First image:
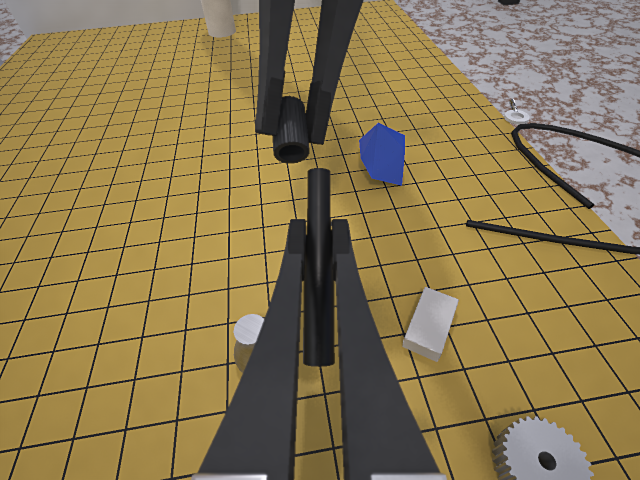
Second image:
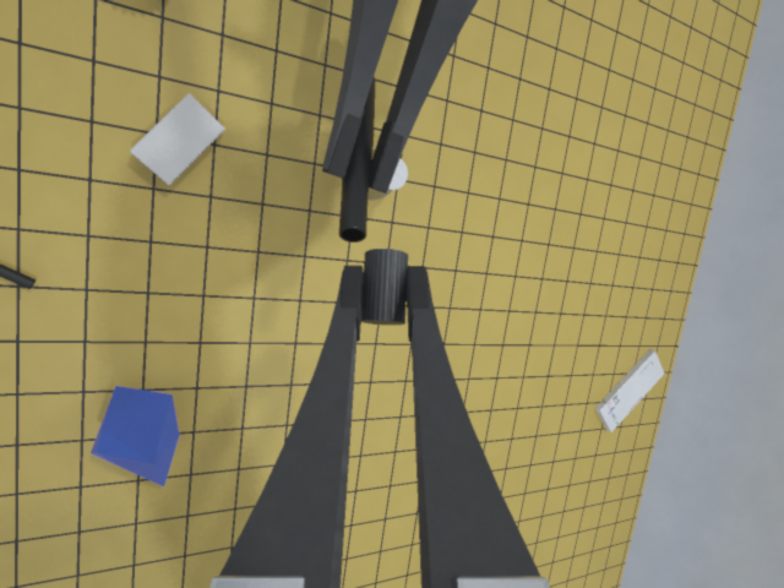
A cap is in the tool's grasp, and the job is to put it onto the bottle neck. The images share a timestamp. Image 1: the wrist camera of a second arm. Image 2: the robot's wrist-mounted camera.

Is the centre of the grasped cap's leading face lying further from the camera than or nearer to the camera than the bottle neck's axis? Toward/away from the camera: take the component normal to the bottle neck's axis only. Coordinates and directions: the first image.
Nearer
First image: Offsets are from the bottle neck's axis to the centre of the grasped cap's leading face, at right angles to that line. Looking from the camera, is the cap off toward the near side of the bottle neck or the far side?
Near side
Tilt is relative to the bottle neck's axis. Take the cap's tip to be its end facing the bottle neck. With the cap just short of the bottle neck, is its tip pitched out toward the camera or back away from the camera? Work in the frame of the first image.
Out toward the camera
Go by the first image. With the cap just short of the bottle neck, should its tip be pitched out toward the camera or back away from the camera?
Back away from the camera
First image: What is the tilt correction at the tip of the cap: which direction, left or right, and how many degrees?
Left, 5°
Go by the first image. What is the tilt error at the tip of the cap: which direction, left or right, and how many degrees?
Right, 5°
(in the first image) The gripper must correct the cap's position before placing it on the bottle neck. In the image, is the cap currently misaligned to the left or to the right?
To the left
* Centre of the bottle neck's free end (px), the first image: [318, 171]
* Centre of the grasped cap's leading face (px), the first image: [291, 153]
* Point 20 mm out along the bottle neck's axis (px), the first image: [318, 131]
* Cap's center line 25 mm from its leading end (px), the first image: [288, 111]
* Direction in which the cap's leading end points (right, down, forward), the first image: [0.10, 0.92, -0.38]
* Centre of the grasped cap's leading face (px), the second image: [386, 254]
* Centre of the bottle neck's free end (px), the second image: [352, 235]
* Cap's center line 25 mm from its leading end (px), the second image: [383, 318]
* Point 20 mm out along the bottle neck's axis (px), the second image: [350, 279]
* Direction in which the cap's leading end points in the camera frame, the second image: [0.05, -0.98, 0.17]
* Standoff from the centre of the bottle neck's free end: 7.4 mm
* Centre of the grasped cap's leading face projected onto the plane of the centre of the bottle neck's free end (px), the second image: [386, 238]
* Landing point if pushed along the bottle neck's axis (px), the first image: [291, 168]
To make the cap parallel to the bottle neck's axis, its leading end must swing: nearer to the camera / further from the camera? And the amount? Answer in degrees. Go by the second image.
Further, 17 deg
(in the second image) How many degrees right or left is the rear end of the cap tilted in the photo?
2° left.
